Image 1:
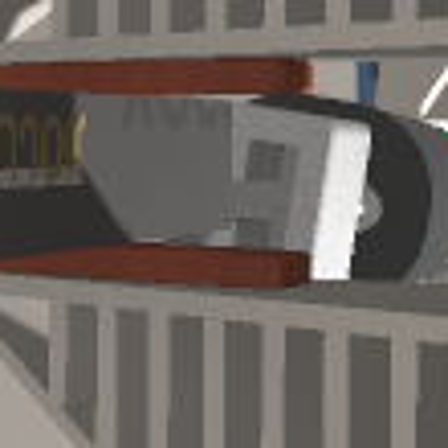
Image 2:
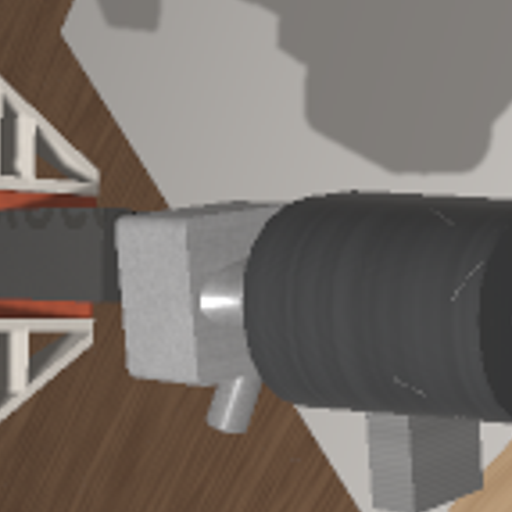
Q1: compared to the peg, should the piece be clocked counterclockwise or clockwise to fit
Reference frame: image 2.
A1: clockwise

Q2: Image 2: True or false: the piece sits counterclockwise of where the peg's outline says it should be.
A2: True.

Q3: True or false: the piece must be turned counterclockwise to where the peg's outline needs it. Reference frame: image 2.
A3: False

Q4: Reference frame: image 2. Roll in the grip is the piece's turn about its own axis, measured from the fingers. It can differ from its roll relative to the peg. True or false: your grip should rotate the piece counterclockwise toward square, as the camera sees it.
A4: False

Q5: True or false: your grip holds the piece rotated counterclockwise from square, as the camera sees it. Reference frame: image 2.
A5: True

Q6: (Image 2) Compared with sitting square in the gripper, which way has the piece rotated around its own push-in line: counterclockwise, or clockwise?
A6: It has rotated counterclockwise, by 9 degrees.

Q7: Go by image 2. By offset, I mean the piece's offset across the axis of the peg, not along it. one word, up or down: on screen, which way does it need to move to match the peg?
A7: up

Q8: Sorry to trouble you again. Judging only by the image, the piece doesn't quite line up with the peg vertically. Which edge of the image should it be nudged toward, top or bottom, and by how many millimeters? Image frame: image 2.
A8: Top, 3 mm

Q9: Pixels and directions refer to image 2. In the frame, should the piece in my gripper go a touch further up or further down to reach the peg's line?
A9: up

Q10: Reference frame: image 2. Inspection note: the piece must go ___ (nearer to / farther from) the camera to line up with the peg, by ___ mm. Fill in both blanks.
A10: Farther from, 2 mm
